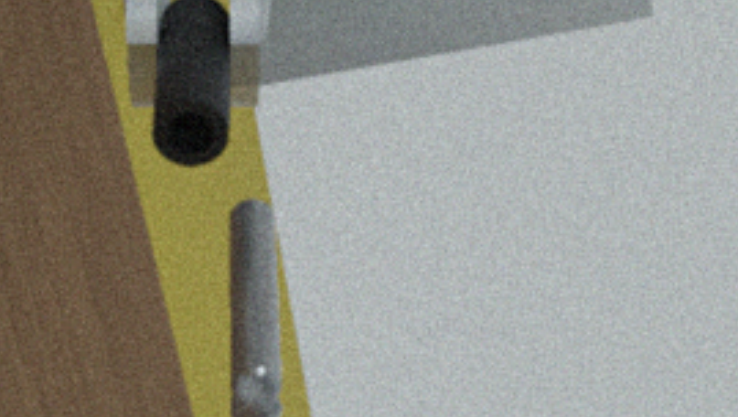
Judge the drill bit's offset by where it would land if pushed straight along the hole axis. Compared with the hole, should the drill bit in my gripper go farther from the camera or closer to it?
It should go closer to the camera.
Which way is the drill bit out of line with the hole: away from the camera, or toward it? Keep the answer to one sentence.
It is out of line away from the camera.
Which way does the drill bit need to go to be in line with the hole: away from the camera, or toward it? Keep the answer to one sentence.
It needs to go toward the camera.
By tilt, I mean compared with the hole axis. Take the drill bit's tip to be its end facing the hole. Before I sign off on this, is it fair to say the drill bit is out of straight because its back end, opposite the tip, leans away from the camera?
Yes
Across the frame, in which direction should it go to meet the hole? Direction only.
left
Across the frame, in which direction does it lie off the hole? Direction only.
right
